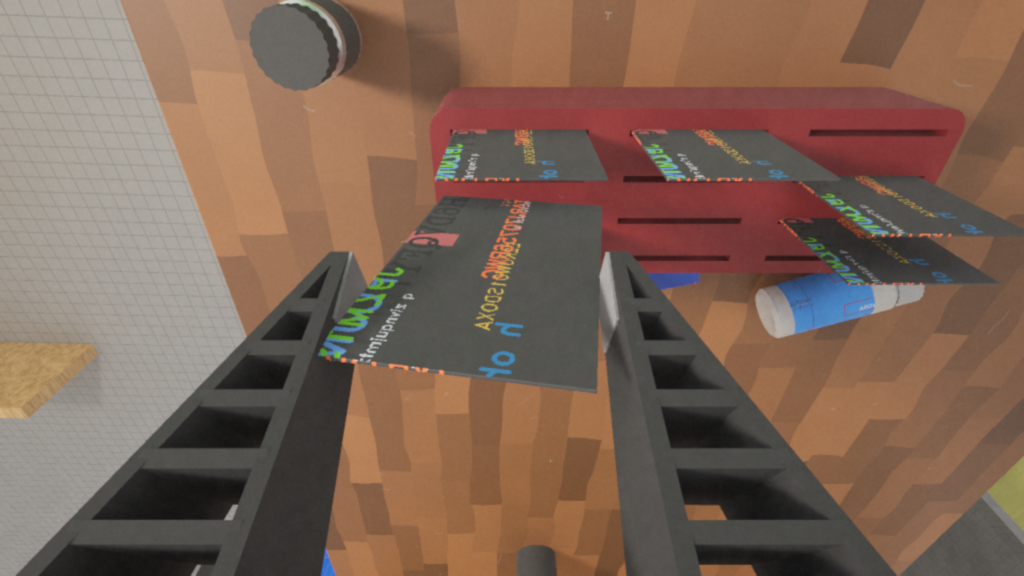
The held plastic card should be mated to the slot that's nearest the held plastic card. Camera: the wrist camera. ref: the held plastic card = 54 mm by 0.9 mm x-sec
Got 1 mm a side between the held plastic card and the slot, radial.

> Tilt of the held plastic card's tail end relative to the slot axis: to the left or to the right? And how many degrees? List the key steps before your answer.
Tip at (521, 201)
50 mm back along its center line: (489, 275)
If it were straight, that would be at (524, 283)
The difference has a component of 34.3 px to the left
At about 4.02 px/mm, that's 34.3 / 4.02 = 8.5 mm
Its tail end leans asin(8.5 / 50) = 10° that way, so its tip points to the right
=> 10° left
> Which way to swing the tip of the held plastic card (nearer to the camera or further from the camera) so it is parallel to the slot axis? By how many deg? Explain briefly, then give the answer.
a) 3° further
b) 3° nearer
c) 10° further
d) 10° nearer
Tip at (521, 201)
50 mm back along its center line: (489, 275)
If it were straight, that would be at (524, 283)
The difference has a component of 7.3 px nearer to the camera
At about 3.38 px/mm, that's 7.3 / 3.38 = 2.2 mm
Its tail end leans asin(2.2 / 50) = 3° that way, so its tip points further from the camera
=> b
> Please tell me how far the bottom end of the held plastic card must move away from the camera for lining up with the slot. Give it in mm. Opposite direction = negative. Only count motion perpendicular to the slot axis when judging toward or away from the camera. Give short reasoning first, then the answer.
Tip at (521, 201), slot at (519, 179)
Gap along the axis ≈ 44.5 mm
Pushed straight in, it lands at (519, 158)
Its miss has a component of 21.1 px nearer to the camera
Scale that way ≈ 2.3 px/mm
Offset = 21.1 / 2.3 = 9.2 mm
=> 9.2
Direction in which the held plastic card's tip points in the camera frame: [0.17, -0.52, 0.83]
